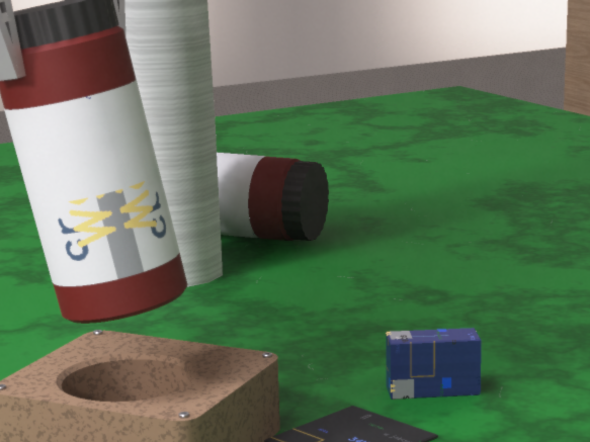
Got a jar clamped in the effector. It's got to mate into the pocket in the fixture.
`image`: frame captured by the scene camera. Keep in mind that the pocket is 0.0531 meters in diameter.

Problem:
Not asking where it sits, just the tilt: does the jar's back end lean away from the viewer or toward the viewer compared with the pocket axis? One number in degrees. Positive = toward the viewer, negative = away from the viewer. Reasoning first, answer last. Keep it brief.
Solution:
If it were straight, the jar would be seen about 73° from end-on
It's seen about 77° from end-on
Its back end leans 77 - 73 = 4° away from the viewer, so its leading end points toward the viewer
=> -4
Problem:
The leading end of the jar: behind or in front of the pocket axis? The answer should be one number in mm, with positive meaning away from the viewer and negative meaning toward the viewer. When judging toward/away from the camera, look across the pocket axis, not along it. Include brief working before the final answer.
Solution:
Leading end at [126, 303], pocket at [126, 376]
Gap along the axis ≈ 35.7 mm
Pushed straight in, it lands at [131, 387]
Its miss has a component of 11.5 px toward the viewer
Scale that way ≈ 0.85 px/mm
Offset = 11.5 / 0.85 = 13.5 mm
=> -13.5
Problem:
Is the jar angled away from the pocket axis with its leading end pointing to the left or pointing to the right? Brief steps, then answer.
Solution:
Leading end at [126, 303]
50 mm back along its center line: [93, 181]
If it were straight, that would be at [118, 180]
The difference has a component of 24.4 px to the left
At about 2.64 px/mm, that's 24.4 / 2.64 = 9.2 mm
Its back end leans asin(9.2 / 50) = 11° that way, so its leading end points to the right
=> right
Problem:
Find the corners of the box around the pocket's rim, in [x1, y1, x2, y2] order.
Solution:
[61, 355, 191, 399]
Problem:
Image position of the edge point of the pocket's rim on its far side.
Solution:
[125, 355]
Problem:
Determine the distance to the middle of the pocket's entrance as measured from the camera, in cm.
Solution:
65.0 cm
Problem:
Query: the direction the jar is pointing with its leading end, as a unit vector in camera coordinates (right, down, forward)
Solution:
[0.19, 0.93, 0.30]
